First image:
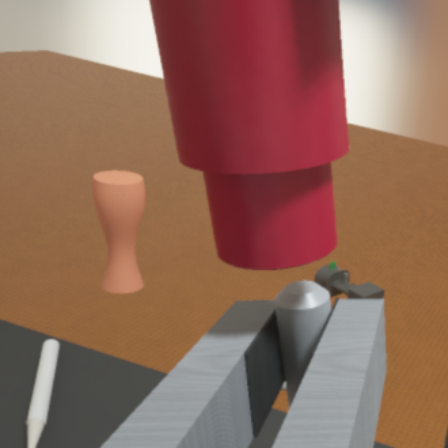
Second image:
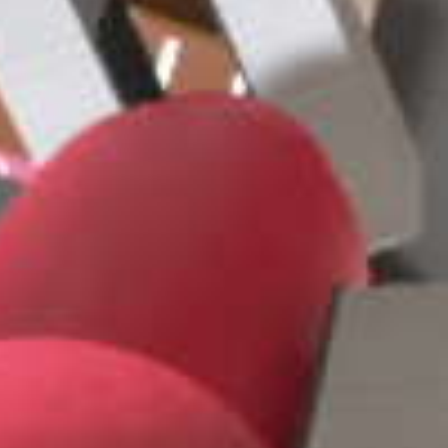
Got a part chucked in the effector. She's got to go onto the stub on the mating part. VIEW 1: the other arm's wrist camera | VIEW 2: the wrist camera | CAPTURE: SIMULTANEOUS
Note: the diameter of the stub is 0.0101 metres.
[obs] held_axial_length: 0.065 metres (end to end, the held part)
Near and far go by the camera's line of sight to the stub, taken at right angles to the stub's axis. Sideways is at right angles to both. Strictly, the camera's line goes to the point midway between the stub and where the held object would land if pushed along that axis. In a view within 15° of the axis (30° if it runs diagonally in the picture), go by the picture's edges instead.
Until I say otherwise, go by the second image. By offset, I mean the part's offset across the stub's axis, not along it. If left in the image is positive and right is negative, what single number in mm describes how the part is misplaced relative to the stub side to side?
+2.2 mm

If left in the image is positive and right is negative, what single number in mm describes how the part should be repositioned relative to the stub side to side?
-2.2 mm

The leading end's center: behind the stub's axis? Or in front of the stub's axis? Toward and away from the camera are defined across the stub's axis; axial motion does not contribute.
in front

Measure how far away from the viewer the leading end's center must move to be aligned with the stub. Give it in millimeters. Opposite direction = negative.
5.1
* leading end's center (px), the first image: (278, 247)
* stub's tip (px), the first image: (301, 287)
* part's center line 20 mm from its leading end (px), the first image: (263, 129)
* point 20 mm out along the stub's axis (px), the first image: (289, 182)
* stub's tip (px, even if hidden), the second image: (236, 236)
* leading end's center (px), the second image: (218, 209)
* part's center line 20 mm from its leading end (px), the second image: (182, 290)
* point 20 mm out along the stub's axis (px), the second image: (205, 314)
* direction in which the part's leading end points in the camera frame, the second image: [-0.04, -0.32, 0.95]
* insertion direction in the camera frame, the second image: [-0.04, -0.32, 0.95]
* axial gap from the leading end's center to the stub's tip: 10.2 mm
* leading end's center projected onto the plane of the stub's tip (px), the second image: (233, 175)
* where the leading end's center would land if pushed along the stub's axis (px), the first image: (285, 300)
